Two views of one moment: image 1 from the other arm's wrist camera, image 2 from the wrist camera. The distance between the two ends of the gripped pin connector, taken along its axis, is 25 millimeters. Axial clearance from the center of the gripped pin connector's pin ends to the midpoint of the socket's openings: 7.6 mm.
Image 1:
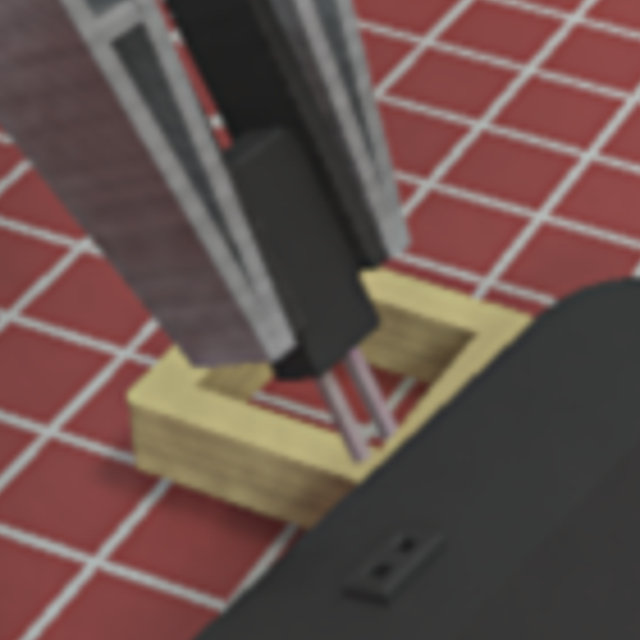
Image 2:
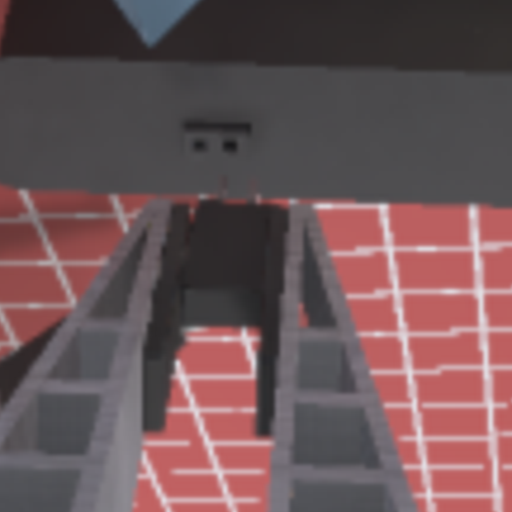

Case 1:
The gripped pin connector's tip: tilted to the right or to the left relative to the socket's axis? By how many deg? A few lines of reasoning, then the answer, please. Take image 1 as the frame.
Tip at (375, 446)
20 mm back along its center line: (262, 211)
If it were straight, that would be at (308, 210)
The difference has a component of 45.3 px to the left
At about 14.04 px/mm, that's 45.3 / 14.04 = 3.2 mm
Its tail end leans asin(3.2 / 20) = 9° that way, so its tip points to the right
Final answer: right, 9°

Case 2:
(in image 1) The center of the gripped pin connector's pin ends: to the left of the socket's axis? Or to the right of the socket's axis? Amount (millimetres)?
right, 1.1 mm

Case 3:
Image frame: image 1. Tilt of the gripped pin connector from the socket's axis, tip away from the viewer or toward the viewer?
toward

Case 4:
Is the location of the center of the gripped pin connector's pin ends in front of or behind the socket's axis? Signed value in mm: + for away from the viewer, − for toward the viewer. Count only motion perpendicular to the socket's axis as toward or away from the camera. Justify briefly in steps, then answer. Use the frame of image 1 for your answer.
Image 1: tip at (375, 446), socket at (391, 556)
Image 2: tip at (239, 180), socket at (215, 146)
Let g be the gap along the axis, d the offset away from image 1's camera, and s the offset to the right in image 1
s ≈ 1.1 mm
In image 1 it looks 8.3 mm out along the axis: 0.84 g + 0.54 d = 8.3
In image 2 it looks 3.5 mm out along the axis: 0.65 g - 0.58 d + 0.49 s = 3.5
Solving: g = 7.7 mm, d = 3.5 mm
Final answer: 3.5
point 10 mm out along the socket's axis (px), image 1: (360, 446)
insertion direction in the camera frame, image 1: [0.17, 0.82, 0.54]
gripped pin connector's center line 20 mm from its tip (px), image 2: (225, 281)
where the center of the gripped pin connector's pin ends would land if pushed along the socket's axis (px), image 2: (243, 136)
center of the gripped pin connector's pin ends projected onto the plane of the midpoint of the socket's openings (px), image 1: (399, 528)

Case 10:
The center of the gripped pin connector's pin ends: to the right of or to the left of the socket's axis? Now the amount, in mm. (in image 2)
right, 3.2 mm
